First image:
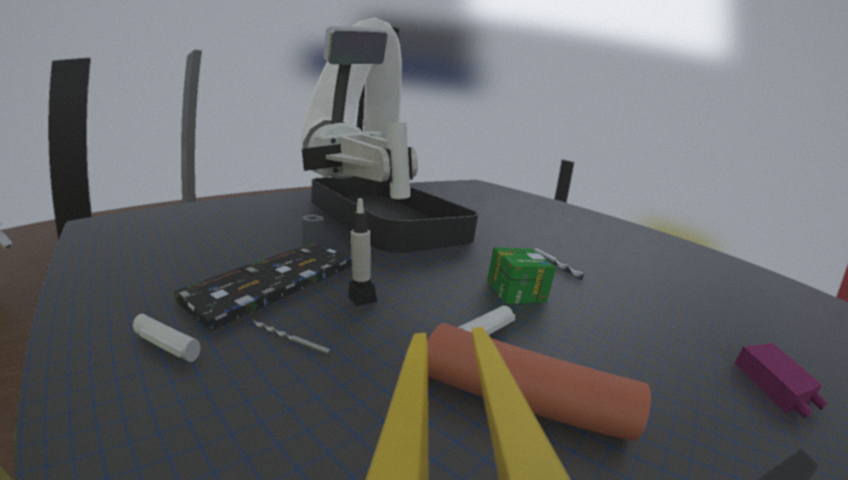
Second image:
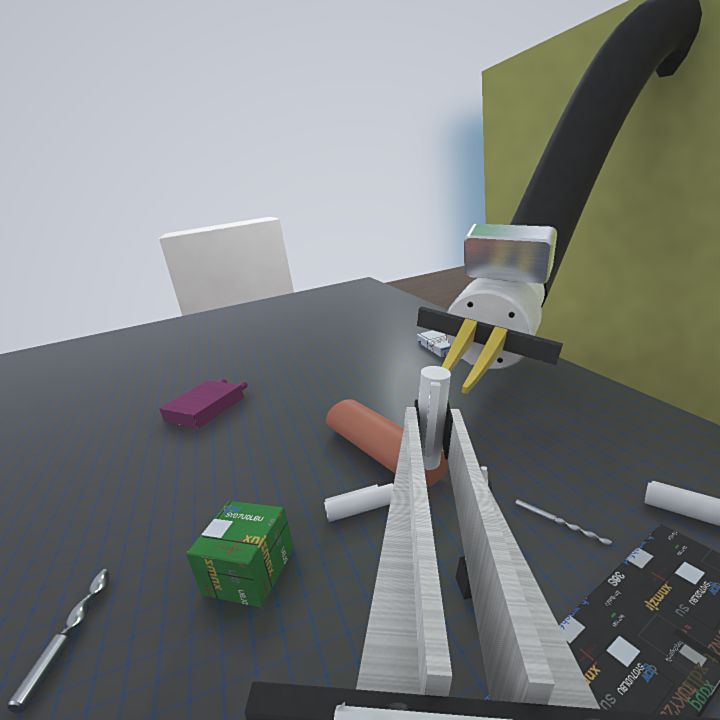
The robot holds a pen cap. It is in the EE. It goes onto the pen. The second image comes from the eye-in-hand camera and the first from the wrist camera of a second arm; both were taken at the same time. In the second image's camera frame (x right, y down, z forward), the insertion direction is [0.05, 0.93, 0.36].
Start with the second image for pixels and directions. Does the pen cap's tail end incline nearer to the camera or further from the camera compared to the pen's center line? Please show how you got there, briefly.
Leading end at (426, 461)
30 mm back along its center line: (432, 403)
If it were straight, that would be at (427, 401)
The difference has a component of 1.9 px nearer to the camera
At about 1.13 px/mm, that's 1.9 / 1.13 = 1.7 mm
Its tail end leans asin(1.7 / 30) = 3° that way, so its leading end points further from the camera
Answer: nearer
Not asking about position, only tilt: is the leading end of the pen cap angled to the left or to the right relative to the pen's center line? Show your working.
Leading end at (426, 461)
30 mm back along its center line: (432, 403)
If it were straight, that would be at (427, 401)
The difference has a component of 5.7 px to the right
At about 2.45 px/mm, that's 5.7 / 2.45 = 2.3 mm
Its tail end leans asin(2.3 / 30) = 4° that way, so its leading end points to the left
Answer: left
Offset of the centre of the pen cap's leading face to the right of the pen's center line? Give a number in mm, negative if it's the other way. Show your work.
Leading end at (426, 461), pen at (483, 468)
Gap along the axis ≈ 0.7 mm
Pushed straight on, it lands at (426, 462)
Its miss has a component of 57.6 px to the left
Scale that way ≈ 2.36 px/mm
Offset = 57.6 / 2.36 = 24.4 mm
Answer: -24.4
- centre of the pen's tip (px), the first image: (360, 199)
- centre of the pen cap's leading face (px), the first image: (400, 196)
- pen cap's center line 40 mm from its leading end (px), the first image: (396, 130)
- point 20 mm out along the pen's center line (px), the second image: (486, 427)
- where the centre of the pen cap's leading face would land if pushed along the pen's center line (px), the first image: (400, 197)
